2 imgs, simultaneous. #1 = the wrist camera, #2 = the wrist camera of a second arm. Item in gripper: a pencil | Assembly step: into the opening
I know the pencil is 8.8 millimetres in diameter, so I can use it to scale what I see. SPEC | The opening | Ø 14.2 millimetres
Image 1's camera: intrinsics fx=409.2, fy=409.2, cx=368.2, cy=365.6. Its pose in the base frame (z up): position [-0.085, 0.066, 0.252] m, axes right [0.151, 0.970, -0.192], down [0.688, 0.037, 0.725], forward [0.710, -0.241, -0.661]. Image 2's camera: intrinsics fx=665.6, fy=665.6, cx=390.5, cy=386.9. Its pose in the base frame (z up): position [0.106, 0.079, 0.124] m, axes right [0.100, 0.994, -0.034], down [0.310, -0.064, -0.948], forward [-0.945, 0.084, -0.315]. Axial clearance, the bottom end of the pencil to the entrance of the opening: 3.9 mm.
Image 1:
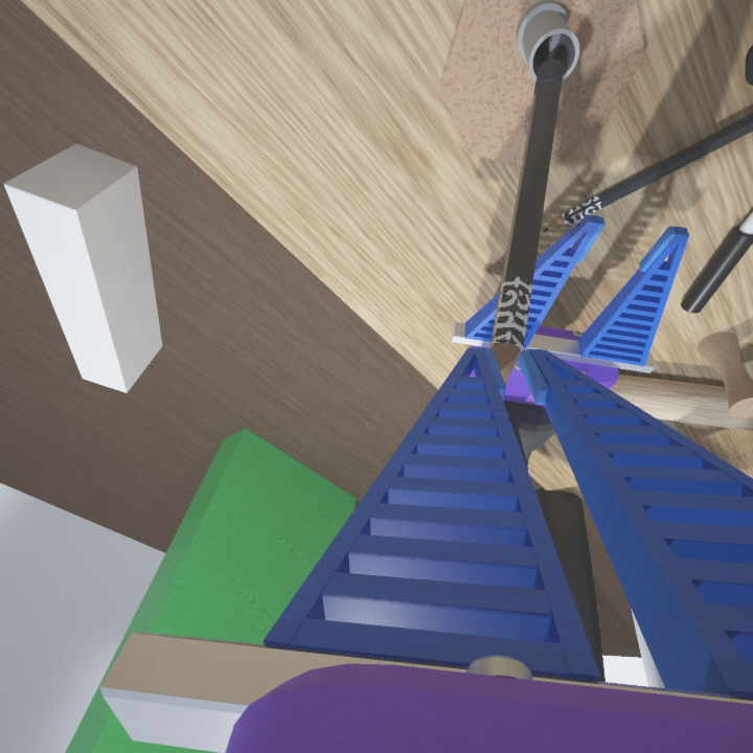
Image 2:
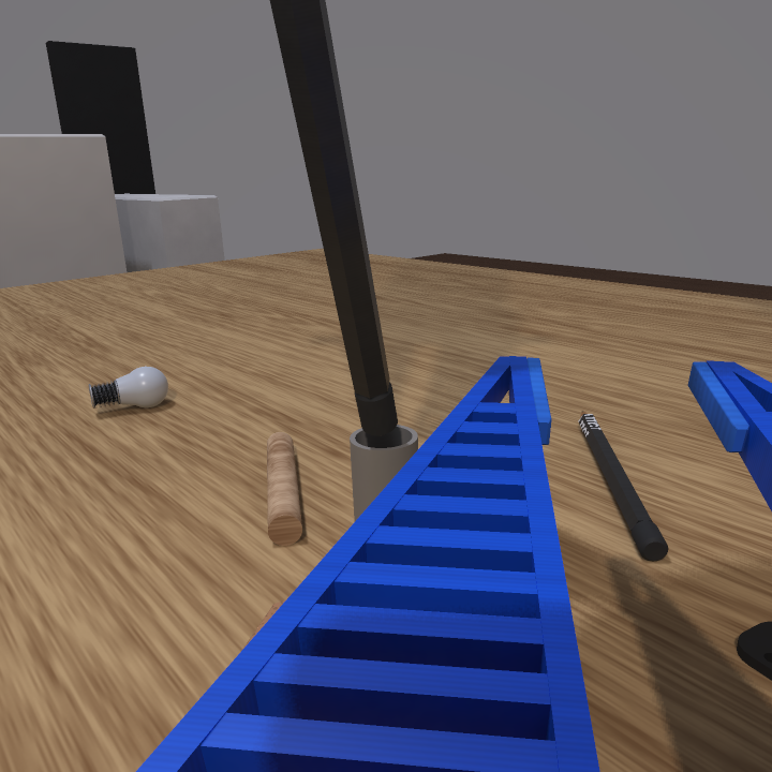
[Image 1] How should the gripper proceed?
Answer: Tilt the pencil's tail end 5 degrees to the right and 21 degrees toward the top of the picture, pivoting on its leading end. Shift the pencil 0.0026 m toward the top of the picture. Then guide it straight in.
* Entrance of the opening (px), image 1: [553, 58]
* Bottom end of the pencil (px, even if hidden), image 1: [550, 69]
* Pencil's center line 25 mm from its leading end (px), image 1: [543, 118]
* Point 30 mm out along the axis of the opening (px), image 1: [563, 80]
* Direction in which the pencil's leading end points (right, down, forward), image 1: [0.26, -0.91, 0.34]
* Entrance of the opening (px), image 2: [383, 436]
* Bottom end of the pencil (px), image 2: [380, 426]
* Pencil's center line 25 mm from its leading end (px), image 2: [363, 342]
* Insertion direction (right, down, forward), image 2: [0.03, 0.95, 0.32]
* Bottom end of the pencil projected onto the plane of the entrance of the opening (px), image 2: [380, 440]
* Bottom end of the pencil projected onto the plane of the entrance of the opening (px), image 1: [549, 67]
